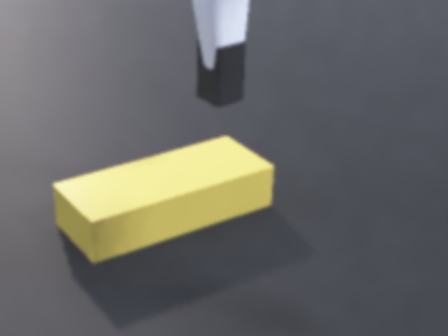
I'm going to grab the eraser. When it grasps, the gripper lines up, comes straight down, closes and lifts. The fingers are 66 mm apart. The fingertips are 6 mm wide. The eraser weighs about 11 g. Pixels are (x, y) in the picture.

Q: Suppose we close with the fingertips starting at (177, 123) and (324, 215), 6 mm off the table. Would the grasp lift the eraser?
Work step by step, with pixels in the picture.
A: Way in: clear.
The fingers overlap it by 5 mm from their tips.
Width at the pads: 20 mm
Once gripped, the pads press on it head-on.
Weight: about 11 g
Center of mass: (165, 194), 26 mm horizontally from the middle of where it's gripped
The pads can hold that.
Answer: Yes.
